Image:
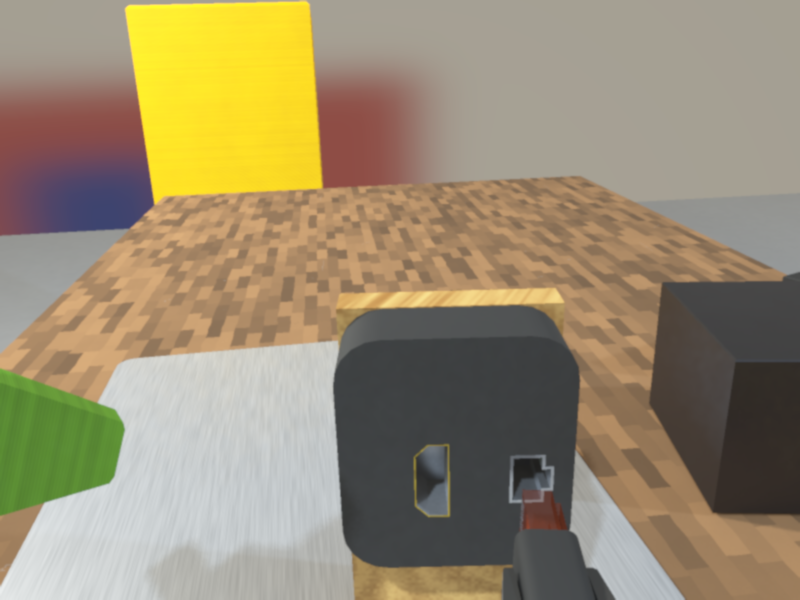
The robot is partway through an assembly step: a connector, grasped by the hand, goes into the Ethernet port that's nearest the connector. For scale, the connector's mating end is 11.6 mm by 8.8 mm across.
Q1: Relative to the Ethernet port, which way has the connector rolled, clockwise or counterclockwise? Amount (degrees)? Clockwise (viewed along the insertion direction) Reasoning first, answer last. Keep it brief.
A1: Across its tip, its midline runs from (516, 509) to (554, 511)
Matched to the Ethernet port, that would run from (516, 510) to (554, 510)
So it's rolled about 2° clockwise
Answer: clockwise, 2 degrees

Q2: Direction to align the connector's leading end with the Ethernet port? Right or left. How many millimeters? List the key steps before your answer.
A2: Tip at (535, 510), Ethernet port at (527, 479)
Gap along the axis ≈ 11.0 mm
Pushed straight in, it lands at (527, 482)
Its miss has a component of 1.1 px left
Scale that way ≈ 4.11 px/mm
Offset = 1.1 / 4.11 = 0.3 mm
Answer: right, 0.3 mm

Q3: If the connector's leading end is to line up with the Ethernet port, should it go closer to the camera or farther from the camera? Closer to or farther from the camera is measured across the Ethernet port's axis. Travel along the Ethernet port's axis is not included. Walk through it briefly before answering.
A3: Tip at (535, 510), Ethernet port at (527, 479)
Gap along the axis ≈ 11.0 mm
Pushed straight in, it lands at (527, 482)
Its miss has a component of 3.3 px farther from the camera
Scale that way ≈ 3.46 px/mm
Offset = 3.3 / 3.46 = 1.0 mm
Answer: closer
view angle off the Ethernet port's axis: 36 degrees
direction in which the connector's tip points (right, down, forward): [0.05, -0.35, 0.93]
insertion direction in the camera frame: [0.00, -0.34, 0.94]
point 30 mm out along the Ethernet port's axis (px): (552, 564)
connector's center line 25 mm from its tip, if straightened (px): (558, 590)
